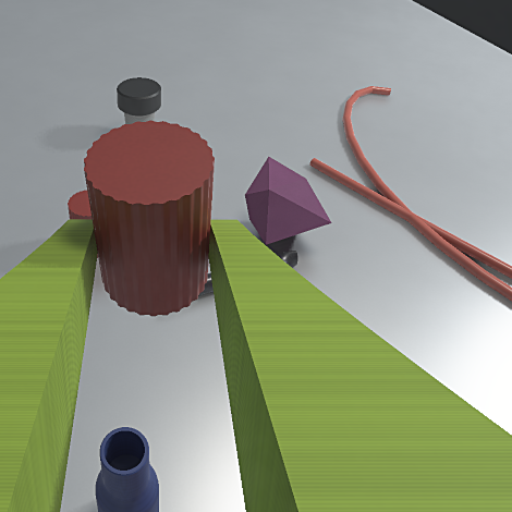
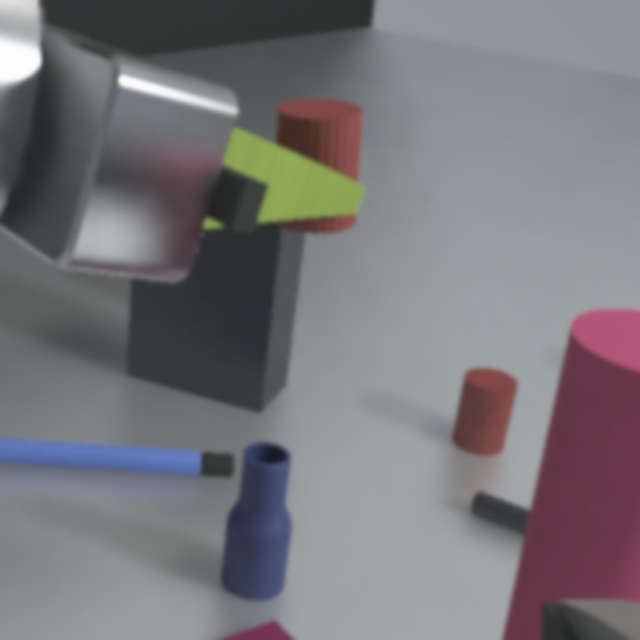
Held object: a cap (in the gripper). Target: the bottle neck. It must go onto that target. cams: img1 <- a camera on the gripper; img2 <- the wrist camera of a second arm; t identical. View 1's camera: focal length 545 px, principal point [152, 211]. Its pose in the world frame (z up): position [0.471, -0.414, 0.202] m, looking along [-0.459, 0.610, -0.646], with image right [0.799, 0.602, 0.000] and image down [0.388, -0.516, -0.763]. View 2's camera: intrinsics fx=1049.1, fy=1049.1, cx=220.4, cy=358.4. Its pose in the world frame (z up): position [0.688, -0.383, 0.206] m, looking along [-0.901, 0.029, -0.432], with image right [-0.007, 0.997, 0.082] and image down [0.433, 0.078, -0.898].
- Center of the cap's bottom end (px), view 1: [154, 271]
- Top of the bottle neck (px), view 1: [124, 450]
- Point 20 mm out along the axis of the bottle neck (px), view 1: [121, 414]
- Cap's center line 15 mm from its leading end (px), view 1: [152, 219]
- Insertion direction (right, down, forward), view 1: [0.00, 0.76, 0.65]
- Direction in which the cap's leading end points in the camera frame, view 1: [0.04, 0.71, 0.71]
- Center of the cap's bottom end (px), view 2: [315, 220]
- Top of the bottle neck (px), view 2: [267, 453]
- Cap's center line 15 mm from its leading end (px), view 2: [317, 164]
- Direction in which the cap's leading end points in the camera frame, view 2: [0.01, 0.89, 0.45]
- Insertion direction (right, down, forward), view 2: [-0.08, 0.90, 0.43]
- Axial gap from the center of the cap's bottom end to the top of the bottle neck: 75.7 mm
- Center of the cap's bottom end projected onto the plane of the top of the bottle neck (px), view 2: [284, 467]
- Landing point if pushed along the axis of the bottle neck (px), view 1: [154, 452]

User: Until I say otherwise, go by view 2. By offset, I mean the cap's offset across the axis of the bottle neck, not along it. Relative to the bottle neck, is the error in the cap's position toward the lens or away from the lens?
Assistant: Toward the lens

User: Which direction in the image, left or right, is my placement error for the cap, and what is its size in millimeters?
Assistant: Right, 5.4 mm

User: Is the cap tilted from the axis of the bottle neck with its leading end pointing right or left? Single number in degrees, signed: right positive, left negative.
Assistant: 5

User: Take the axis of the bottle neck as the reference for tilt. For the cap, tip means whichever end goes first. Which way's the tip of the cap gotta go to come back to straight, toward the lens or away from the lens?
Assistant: Toward
